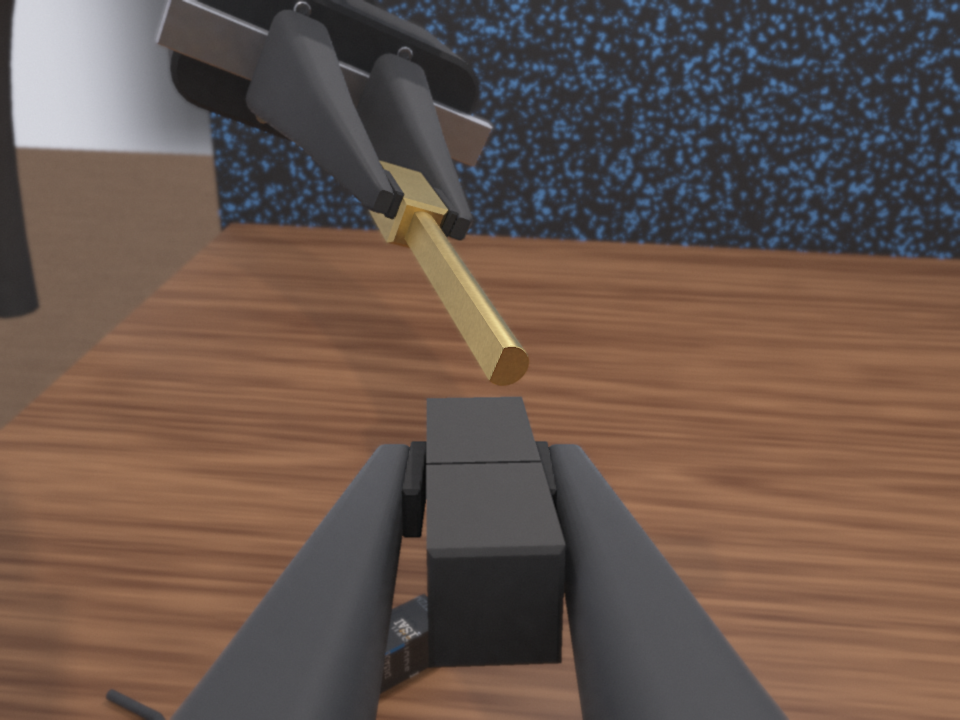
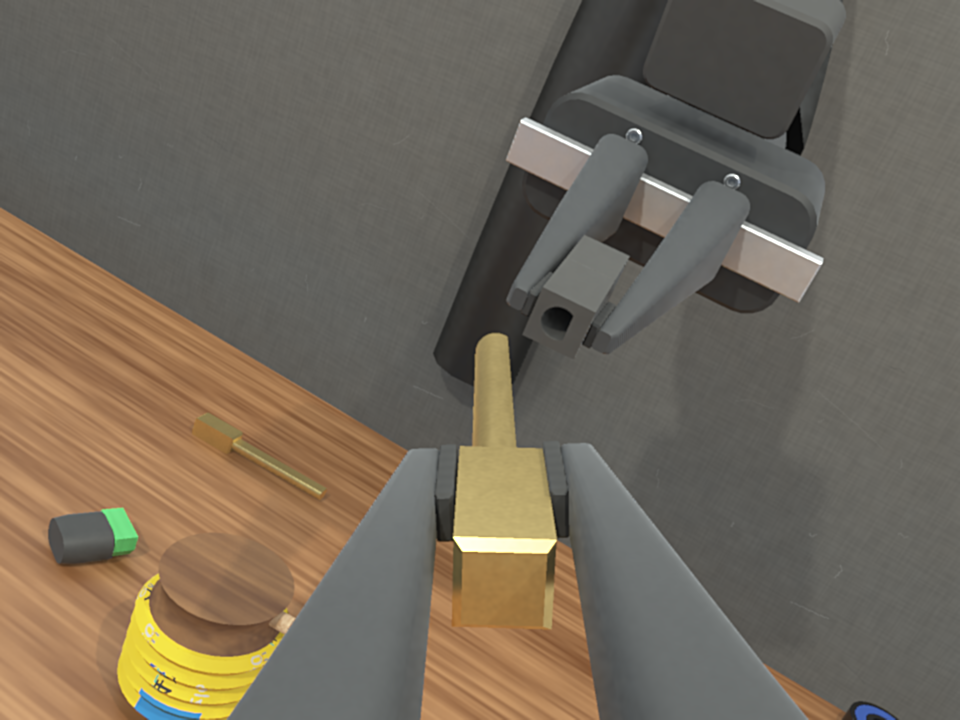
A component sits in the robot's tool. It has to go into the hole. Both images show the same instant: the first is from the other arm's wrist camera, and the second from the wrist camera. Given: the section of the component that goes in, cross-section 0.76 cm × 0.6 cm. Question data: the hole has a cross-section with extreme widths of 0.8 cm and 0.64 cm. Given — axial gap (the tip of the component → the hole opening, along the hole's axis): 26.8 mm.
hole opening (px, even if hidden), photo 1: (474, 441)
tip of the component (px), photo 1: (507, 366)
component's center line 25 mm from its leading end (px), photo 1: (463, 297)
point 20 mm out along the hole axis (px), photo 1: (468, 391)
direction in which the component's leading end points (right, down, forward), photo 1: [0.30, 0.50, -0.81]
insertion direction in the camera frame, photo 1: [0.05, 0.29, -0.95]
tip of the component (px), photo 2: (495, 352)
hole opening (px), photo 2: (558, 323)
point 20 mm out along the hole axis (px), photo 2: (533, 360)
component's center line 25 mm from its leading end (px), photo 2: (497, 395)
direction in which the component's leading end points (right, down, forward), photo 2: [0.01, -0.29, 0.96]
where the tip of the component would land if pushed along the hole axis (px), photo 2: (533, 303)
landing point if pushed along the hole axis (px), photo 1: (524, 428)

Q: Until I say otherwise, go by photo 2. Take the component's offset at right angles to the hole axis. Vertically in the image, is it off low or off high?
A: High

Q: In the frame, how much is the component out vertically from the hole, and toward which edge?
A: 4 mm, toward the top edge

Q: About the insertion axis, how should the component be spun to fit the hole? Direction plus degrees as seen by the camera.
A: CW 20°

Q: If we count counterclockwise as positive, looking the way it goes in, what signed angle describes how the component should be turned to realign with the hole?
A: -20°

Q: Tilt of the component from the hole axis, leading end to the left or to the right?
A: left

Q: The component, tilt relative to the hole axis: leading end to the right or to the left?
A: left

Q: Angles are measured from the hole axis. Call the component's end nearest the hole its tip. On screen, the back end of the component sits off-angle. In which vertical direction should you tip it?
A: Down

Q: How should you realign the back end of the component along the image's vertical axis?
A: Tilt it down

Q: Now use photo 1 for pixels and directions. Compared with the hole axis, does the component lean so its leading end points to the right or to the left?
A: right

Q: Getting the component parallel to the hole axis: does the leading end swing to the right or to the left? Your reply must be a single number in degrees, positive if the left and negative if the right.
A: +12

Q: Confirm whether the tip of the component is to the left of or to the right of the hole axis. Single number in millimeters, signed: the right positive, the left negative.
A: +7
